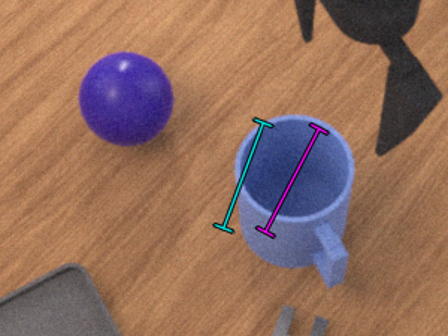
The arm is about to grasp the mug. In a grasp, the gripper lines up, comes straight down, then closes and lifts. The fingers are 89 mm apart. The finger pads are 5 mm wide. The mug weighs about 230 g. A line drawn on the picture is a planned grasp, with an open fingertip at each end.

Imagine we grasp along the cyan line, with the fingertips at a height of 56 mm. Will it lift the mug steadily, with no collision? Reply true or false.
false
